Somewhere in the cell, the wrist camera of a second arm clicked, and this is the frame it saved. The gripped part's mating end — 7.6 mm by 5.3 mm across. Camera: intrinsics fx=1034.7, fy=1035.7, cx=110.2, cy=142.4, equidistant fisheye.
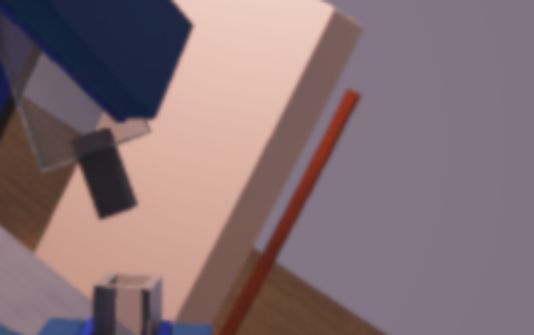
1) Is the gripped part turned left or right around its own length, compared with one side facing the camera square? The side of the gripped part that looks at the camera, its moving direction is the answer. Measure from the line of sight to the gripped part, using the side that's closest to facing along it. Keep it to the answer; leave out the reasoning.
Left

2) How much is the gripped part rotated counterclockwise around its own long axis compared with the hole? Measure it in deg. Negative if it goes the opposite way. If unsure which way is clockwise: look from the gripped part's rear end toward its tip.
2

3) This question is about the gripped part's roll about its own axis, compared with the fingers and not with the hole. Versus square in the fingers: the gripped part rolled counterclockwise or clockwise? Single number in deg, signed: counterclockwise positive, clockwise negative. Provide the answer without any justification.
32

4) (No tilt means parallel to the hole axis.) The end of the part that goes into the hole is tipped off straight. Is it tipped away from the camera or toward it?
toward

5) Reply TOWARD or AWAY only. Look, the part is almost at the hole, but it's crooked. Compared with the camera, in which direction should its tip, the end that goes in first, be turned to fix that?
AWAY

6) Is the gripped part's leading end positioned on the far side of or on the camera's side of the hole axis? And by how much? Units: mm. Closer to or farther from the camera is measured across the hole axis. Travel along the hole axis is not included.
Camera's side, 6.1 mm

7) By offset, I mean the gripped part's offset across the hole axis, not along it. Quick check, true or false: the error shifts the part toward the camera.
True
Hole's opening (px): (128, 280)
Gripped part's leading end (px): (119, 213)
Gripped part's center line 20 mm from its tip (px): (76, 95)
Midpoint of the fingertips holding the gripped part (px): (75, 75)
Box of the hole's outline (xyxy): [106, 274, 150, 286]
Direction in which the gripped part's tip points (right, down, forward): [0.34, 0.94, -0.04]
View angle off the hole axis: 78°

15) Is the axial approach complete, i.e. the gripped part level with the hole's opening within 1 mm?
No
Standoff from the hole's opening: 12.2 mm
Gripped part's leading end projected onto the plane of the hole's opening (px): (117, 287)
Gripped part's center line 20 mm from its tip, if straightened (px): (121, 87)
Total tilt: 22°
